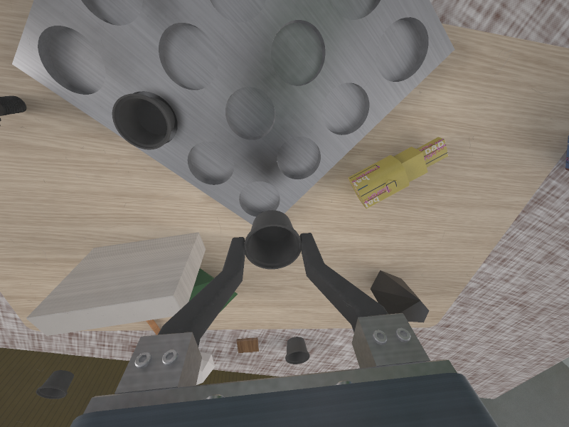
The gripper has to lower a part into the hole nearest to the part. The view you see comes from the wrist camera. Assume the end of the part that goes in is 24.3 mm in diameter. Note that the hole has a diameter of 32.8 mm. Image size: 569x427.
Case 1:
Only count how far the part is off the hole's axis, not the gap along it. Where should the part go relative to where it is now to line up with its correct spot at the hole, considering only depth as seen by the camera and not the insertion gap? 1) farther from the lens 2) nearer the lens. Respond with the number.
1
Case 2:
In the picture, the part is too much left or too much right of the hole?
Too much right
